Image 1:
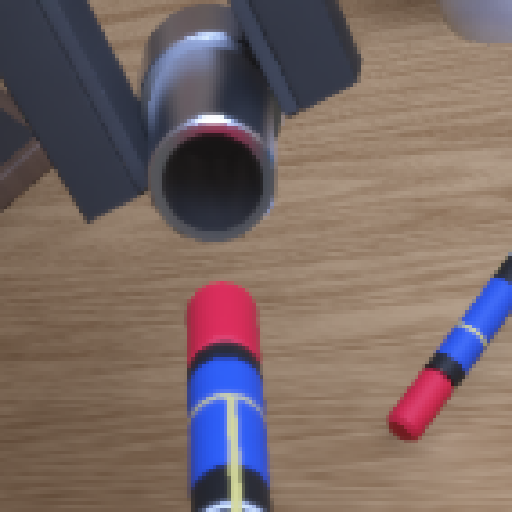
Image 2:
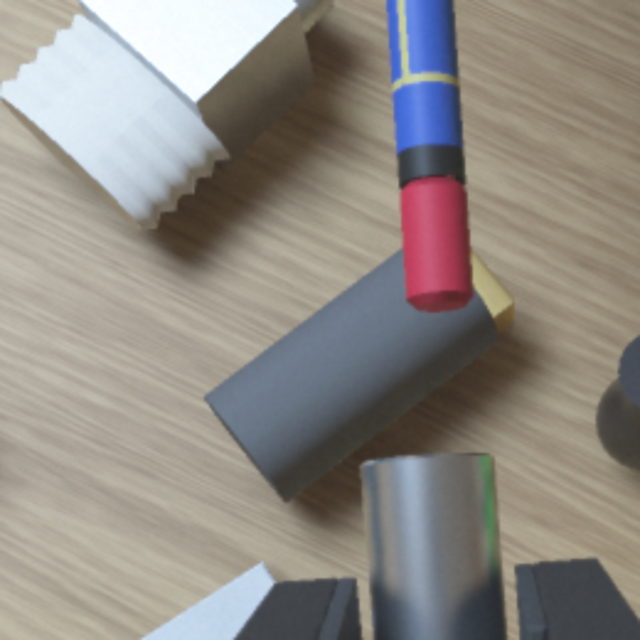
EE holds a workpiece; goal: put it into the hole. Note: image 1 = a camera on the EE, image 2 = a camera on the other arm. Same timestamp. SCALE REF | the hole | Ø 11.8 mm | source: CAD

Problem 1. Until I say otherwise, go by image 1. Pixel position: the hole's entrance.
(212, 182)
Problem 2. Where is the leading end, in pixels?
(221, 310)
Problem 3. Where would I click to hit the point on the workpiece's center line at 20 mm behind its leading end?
(226, 401)
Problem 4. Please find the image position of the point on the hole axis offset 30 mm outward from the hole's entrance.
(215, 297)
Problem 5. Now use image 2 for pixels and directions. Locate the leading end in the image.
(440, 306)
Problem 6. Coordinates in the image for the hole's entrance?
(427, 459)
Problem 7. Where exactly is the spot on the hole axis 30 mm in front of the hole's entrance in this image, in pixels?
(407, 191)
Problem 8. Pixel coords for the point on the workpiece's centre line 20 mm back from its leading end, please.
(429, 137)
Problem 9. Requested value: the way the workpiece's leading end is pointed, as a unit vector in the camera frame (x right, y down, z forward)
[0.07, 1.00, -0.03]
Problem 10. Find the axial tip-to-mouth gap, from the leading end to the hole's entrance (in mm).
18.0
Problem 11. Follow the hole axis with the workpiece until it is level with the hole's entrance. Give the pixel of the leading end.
(452, 461)
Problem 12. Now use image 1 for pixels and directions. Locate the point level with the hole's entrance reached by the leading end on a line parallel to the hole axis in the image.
(220, 242)
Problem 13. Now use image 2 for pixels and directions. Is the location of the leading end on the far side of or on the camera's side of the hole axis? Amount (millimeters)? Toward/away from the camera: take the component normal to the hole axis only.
6.7 mm to the far side
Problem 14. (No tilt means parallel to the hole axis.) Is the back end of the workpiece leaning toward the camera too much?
No
